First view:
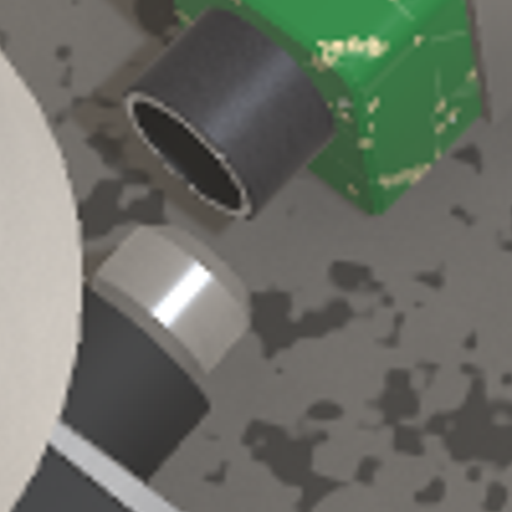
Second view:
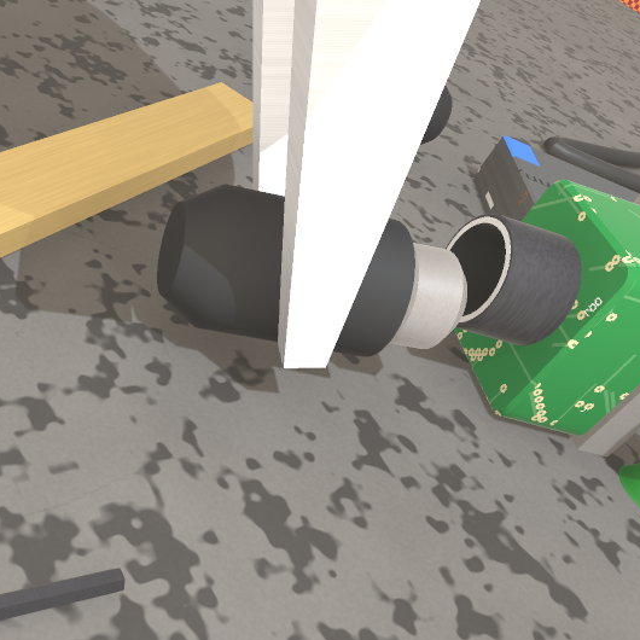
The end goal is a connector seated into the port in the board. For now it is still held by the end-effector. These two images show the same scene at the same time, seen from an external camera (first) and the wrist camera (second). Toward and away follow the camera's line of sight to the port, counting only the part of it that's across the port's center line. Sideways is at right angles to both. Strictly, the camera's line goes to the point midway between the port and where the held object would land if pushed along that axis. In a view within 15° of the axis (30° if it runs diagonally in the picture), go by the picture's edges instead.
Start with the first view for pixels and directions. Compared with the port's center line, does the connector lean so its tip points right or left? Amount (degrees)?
left, 3 degrees

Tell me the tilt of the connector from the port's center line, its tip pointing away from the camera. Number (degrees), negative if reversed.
-4

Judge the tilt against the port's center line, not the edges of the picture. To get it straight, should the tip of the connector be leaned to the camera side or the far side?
Lean it 4° to the far side.
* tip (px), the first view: (207, 260)
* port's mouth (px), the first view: (187, 155)
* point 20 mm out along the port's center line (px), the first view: (77, 265)
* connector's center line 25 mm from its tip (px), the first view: (73, 410)
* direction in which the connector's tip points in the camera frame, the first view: [0.63, -0.73, 0.27]
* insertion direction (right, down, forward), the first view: [0.65, -0.68, 0.34]
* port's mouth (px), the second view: (470, 269)
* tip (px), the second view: (445, 301)
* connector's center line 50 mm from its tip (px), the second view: (184, 251)
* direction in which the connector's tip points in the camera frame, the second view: [0.97, 0.16, 0.18]
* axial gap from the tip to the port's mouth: 9 mm
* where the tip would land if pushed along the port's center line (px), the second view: (485, 313)
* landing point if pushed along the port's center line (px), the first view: (254, 212)

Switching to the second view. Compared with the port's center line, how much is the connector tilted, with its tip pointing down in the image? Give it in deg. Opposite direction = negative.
-5
